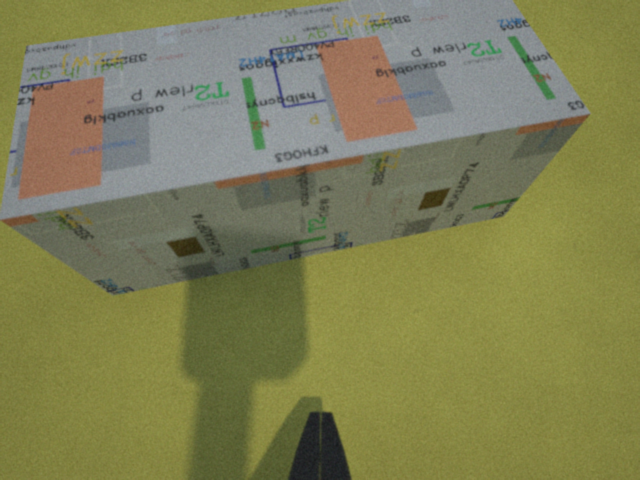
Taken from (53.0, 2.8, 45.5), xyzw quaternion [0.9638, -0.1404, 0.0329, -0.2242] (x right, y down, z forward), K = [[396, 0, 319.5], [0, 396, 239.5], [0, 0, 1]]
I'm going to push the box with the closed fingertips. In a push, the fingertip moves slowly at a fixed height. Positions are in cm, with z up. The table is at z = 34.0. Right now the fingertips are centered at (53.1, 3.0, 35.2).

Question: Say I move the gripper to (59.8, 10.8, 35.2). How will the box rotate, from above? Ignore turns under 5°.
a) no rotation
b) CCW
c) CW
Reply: b

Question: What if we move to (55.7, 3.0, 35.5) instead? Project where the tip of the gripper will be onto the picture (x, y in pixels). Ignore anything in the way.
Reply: (424, 387)

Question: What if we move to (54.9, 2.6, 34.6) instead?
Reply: (394, 416)
